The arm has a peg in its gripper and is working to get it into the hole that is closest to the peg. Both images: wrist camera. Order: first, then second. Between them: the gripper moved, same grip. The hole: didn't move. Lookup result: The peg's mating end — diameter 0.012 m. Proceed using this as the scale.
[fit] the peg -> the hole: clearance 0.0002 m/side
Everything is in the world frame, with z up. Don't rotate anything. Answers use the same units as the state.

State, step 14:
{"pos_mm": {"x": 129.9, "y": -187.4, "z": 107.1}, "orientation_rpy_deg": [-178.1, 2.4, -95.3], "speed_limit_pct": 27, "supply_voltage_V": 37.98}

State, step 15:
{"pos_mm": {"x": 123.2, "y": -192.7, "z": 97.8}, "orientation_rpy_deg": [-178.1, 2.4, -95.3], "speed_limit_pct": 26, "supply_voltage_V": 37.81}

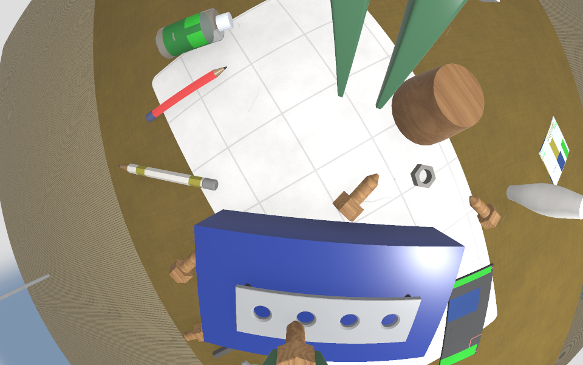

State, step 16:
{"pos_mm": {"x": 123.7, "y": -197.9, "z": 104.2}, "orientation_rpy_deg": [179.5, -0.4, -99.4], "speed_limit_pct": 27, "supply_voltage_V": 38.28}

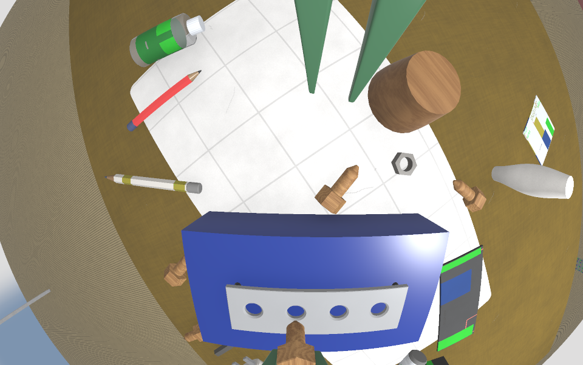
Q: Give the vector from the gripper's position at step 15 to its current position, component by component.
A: {"x": 0.5, "y": -5.2, "z": 6.4}
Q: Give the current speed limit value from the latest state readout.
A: 27%
